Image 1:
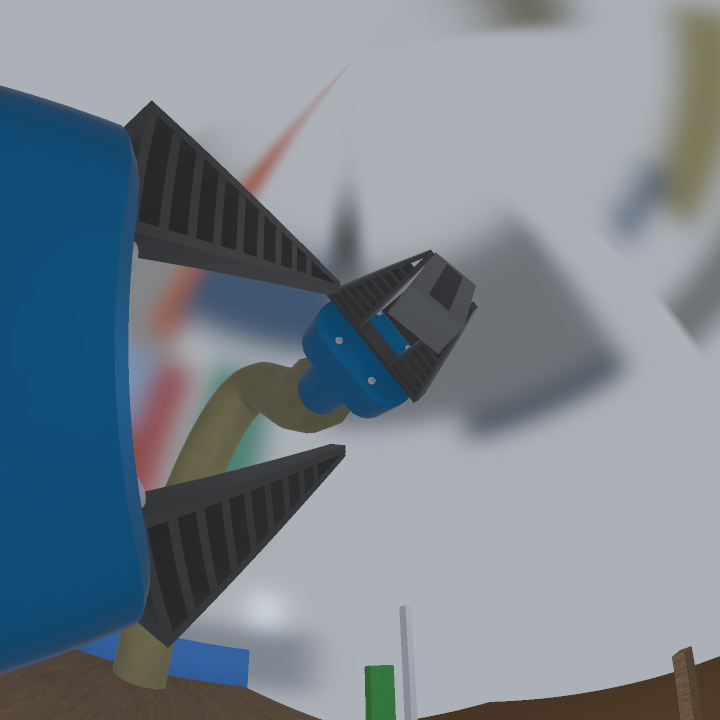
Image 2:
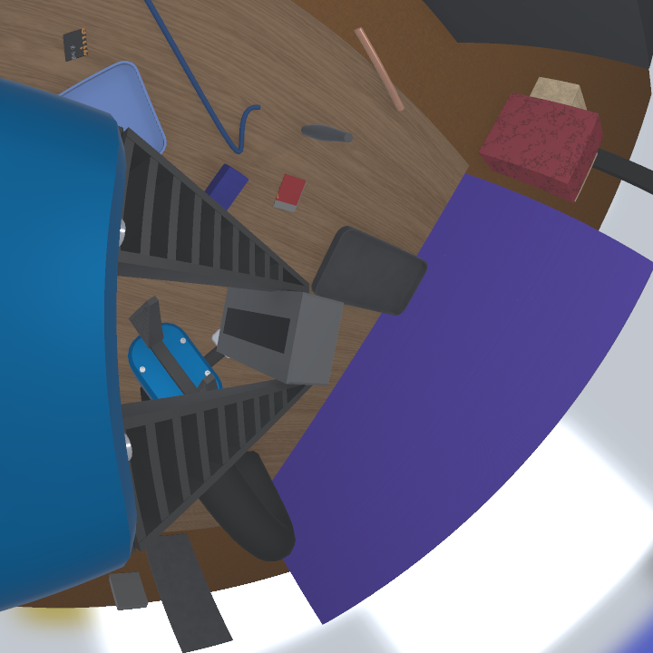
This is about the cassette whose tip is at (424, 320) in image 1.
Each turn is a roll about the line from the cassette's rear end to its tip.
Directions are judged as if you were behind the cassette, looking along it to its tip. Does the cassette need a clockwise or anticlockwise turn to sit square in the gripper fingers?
Anticlockwise
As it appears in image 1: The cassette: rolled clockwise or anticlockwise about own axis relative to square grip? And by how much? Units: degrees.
Anticlockwise, 8.9 deg
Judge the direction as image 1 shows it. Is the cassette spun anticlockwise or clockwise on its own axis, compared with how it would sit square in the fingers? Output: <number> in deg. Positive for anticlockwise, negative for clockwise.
8.9
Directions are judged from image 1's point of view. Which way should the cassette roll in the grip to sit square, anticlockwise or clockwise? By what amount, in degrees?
Clockwise, 8.9 deg
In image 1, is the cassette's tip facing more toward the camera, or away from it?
Toward
